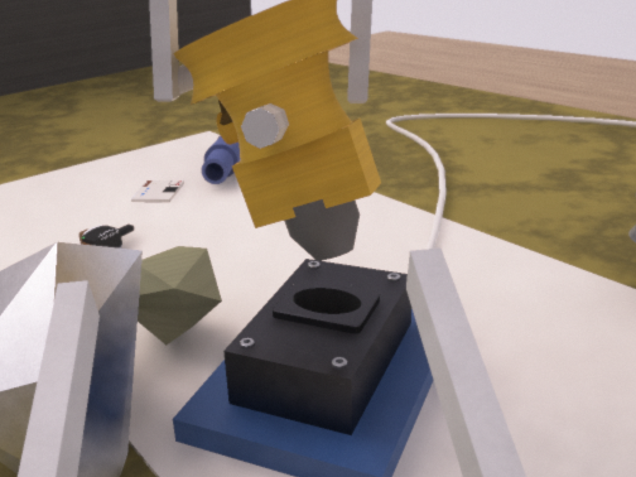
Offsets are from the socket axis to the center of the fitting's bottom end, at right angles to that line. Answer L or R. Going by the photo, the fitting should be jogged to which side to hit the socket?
L

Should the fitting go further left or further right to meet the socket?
left

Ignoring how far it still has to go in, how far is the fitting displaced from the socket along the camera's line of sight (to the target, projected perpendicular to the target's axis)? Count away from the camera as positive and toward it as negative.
-6.4 mm

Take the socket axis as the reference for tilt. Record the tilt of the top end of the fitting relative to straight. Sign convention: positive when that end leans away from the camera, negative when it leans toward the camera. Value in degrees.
12°

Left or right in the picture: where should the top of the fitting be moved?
Right

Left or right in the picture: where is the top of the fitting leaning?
Left

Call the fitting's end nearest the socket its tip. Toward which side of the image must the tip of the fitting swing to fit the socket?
Left
